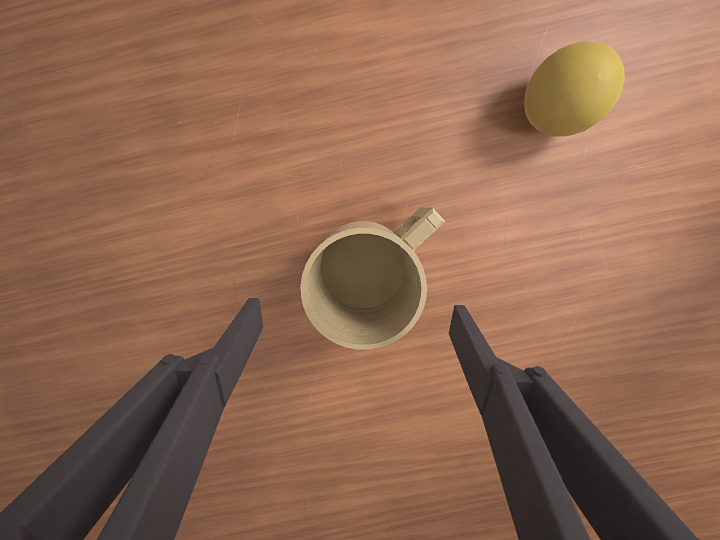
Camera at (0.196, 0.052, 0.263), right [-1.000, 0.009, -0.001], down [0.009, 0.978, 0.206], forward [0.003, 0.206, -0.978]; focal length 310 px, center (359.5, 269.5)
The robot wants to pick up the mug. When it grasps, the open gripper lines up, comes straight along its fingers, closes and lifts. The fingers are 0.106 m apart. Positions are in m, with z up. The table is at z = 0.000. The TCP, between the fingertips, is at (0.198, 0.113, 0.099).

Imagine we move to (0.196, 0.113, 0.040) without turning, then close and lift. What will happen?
It's held firmly, and lifts cleanly.

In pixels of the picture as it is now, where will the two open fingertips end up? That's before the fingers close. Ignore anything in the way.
(289, 286) and (431, 290)

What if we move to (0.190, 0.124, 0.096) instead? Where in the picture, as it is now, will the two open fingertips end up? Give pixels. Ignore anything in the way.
(279, 329) and (463, 336)

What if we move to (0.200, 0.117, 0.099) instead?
(258, 321) and (447, 327)

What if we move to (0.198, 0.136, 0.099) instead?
(264, 352) and (449, 358)

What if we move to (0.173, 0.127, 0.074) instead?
(314, 321) and (478, 326)
